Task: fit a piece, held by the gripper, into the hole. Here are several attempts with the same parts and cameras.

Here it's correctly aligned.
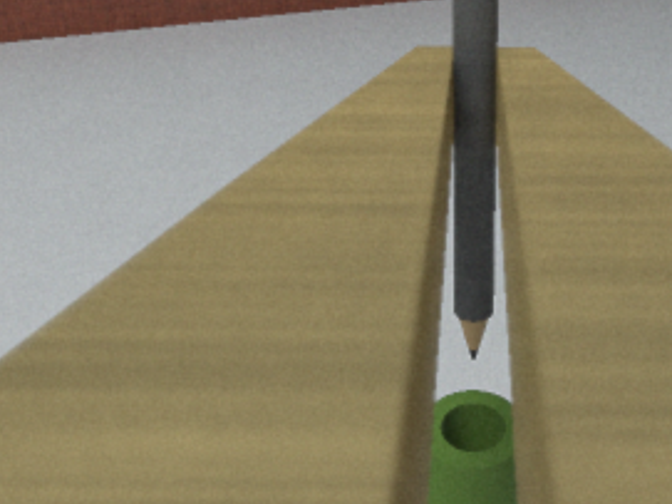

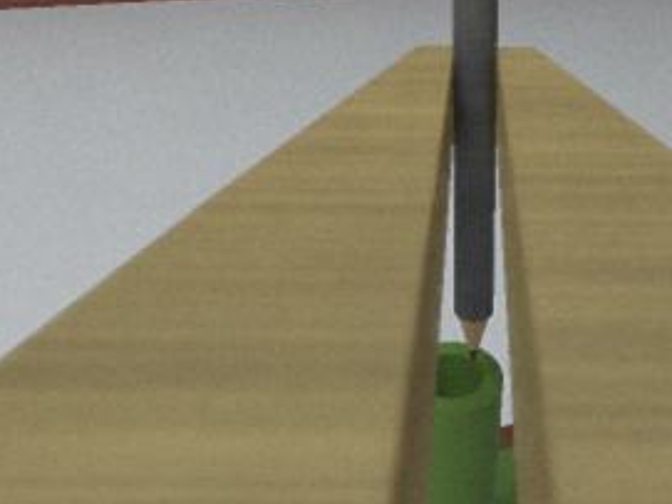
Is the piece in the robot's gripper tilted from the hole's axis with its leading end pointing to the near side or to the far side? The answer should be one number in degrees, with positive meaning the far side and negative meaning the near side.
0
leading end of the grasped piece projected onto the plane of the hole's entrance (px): x=472, y=381

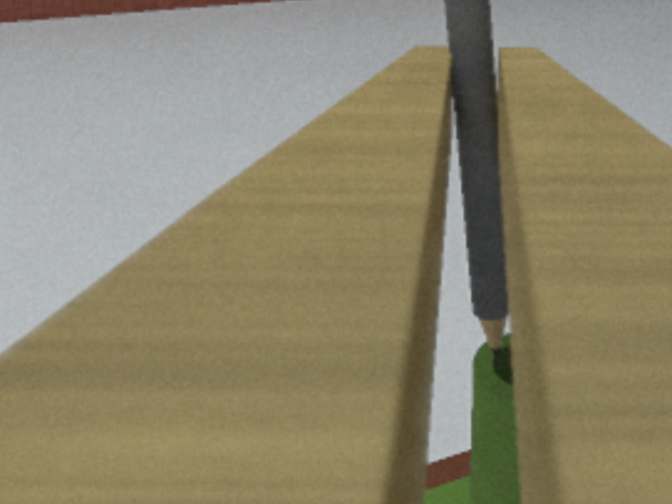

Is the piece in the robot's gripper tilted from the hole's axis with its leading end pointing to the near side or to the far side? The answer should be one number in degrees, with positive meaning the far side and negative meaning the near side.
1
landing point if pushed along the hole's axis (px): x=495, y=365
